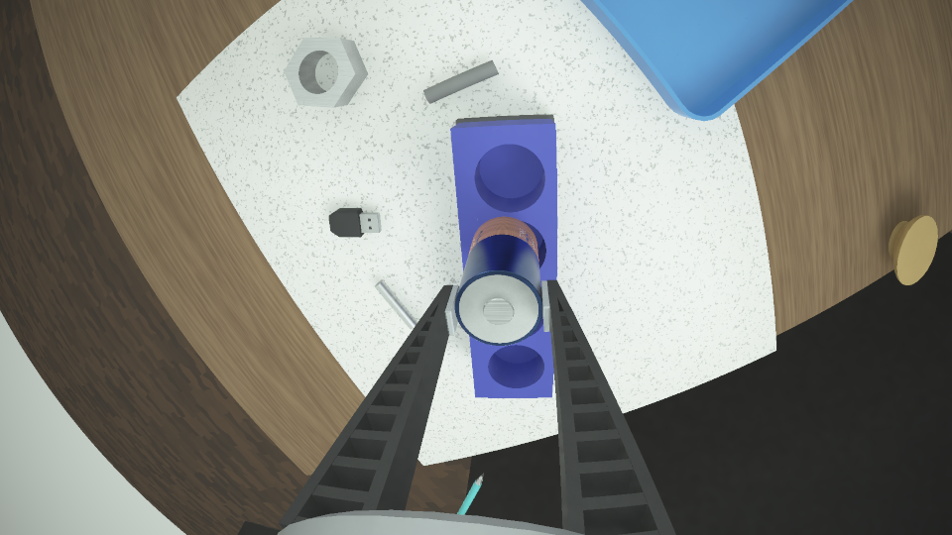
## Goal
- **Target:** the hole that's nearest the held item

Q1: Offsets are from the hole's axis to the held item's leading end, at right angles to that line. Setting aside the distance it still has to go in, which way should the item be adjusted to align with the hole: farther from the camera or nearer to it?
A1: Farther

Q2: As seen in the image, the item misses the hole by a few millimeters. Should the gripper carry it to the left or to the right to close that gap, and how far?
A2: To the right, 4.4 mm
